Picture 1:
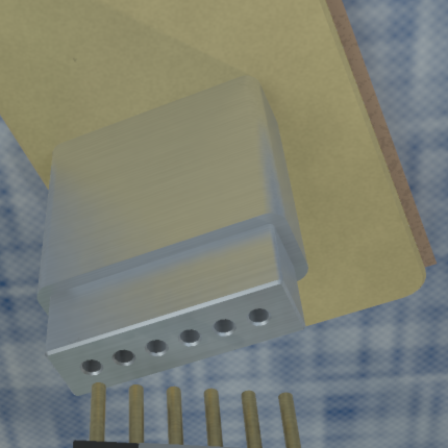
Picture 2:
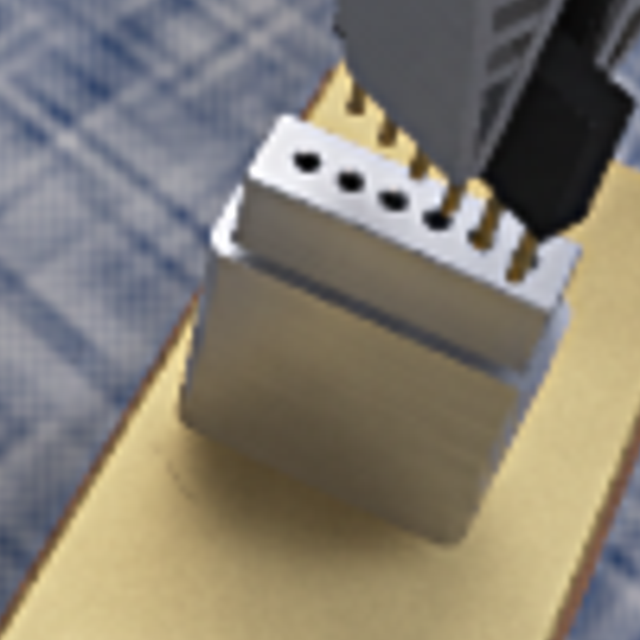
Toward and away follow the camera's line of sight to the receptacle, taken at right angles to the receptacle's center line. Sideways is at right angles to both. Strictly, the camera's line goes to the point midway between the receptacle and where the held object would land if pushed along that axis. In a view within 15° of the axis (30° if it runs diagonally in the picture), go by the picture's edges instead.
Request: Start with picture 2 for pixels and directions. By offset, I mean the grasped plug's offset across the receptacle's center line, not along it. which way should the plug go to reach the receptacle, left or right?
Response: left
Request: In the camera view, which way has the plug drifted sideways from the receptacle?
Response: To the right
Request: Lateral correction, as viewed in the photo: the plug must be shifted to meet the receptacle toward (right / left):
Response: Left
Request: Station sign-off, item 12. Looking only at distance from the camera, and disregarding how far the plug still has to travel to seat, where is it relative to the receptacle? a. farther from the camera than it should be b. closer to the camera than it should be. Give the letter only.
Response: b
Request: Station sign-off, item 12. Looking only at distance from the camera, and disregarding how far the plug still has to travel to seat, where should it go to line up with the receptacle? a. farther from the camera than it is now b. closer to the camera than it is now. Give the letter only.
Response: a
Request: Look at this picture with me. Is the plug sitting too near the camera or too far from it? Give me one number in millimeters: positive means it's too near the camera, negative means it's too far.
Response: +3 mm
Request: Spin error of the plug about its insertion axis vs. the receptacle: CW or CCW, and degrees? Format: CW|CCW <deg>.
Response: CW 28
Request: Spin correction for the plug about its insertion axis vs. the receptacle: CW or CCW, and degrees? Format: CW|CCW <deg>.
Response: CCW 28
